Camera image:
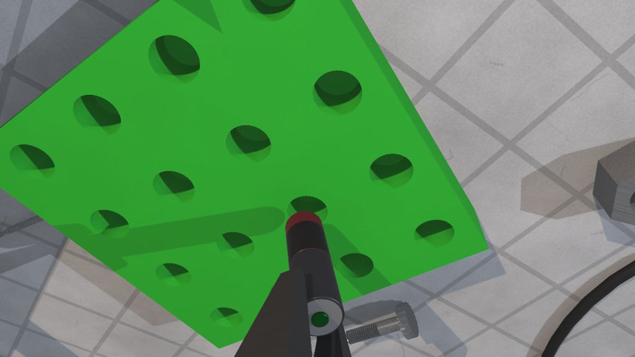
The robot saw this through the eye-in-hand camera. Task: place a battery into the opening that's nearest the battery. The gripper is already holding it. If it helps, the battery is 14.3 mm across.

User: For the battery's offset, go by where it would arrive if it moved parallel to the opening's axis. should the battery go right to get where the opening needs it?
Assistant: yes

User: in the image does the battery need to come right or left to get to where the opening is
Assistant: right

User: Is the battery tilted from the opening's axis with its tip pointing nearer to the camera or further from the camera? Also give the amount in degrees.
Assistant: 14 degrees further

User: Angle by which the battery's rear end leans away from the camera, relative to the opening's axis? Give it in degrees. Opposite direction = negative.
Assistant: -14

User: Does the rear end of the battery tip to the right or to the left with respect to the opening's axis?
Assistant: Right

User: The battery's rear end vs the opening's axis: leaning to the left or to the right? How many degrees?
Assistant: 8 degrees right

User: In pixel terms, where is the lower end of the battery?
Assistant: [303, 226]

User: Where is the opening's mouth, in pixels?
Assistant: [307, 211]

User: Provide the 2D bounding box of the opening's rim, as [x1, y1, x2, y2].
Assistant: [287, 196, 327, 226]

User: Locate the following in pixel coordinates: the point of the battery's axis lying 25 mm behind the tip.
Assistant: [310, 265]

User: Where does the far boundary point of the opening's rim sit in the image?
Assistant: [306, 226]

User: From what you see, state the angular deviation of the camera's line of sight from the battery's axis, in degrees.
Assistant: 31

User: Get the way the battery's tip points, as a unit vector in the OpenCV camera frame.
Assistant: [-0.12, -0.41, 0.90]

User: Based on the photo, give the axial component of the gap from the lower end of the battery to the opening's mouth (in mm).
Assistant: 9.2

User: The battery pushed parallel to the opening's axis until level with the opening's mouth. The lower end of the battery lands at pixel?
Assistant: [305, 210]

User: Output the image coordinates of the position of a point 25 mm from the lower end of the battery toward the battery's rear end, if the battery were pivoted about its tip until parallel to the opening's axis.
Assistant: [299, 278]
